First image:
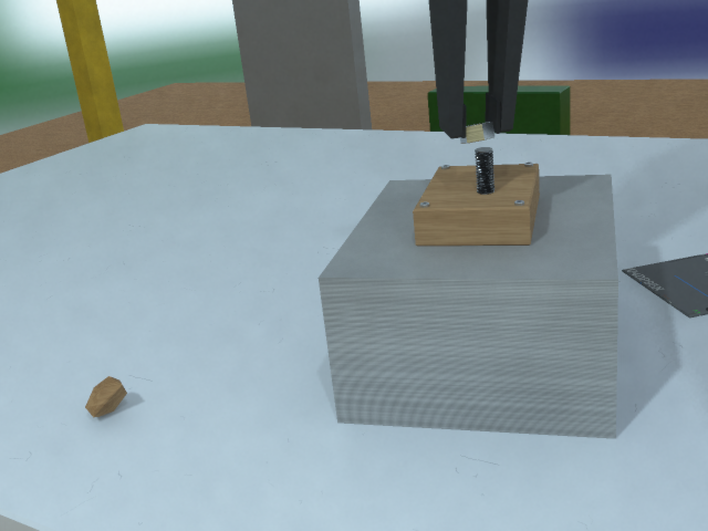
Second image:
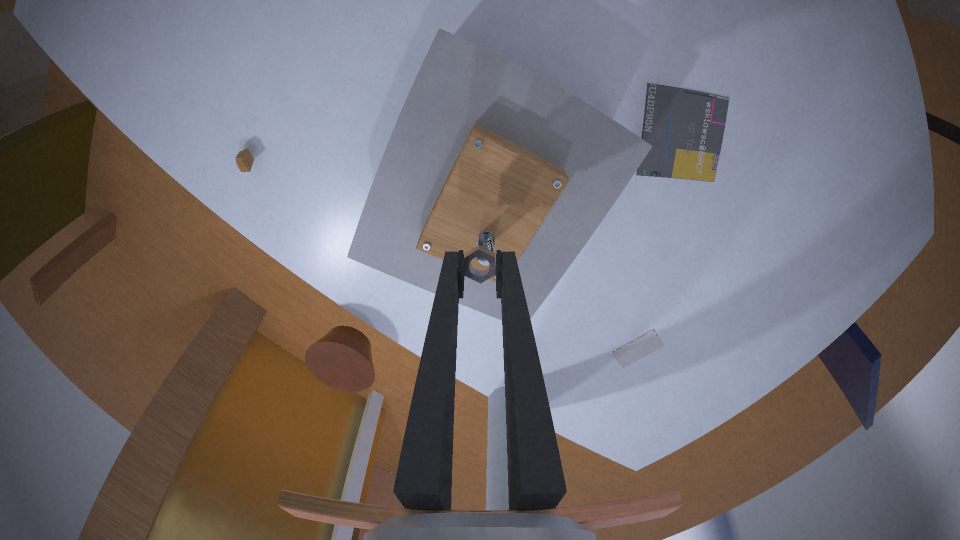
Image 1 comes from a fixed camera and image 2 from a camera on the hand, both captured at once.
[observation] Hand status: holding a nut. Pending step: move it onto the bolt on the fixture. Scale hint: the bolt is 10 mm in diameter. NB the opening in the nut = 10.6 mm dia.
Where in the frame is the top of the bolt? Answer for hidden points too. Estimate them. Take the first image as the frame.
(483, 149)

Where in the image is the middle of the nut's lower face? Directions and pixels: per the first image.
(478, 140)

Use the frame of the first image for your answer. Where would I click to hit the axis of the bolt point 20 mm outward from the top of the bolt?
(481, 112)

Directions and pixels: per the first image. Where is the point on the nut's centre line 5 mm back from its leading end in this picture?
(476, 131)

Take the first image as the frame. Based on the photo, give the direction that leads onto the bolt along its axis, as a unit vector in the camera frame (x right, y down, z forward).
[0.11, 0.92, 0.37]

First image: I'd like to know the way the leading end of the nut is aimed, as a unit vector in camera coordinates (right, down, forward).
[0.20, 0.97, 0.16]

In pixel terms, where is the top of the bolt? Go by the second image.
(485, 258)

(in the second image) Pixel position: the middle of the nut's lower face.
(480, 261)

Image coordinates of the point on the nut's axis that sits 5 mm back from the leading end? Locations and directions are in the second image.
(480, 264)

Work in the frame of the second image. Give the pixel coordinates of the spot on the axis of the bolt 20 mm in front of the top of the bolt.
(485, 279)

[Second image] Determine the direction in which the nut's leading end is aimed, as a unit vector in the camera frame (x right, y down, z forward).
[0.08, -0.34, 0.94]

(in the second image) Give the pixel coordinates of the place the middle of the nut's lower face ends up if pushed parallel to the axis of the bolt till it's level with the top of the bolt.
(481, 256)

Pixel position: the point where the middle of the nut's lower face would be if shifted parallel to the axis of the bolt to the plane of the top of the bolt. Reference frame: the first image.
(478, 149)

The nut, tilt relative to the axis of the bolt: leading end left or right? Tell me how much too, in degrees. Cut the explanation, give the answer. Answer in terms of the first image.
Right, 7 degrees

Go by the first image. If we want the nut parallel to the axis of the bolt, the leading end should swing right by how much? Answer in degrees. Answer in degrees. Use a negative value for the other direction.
-7

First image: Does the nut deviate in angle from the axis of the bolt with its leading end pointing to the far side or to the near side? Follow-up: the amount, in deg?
Near side, 11 degrees

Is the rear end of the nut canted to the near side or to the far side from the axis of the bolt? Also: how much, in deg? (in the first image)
Far side, 11 degrees
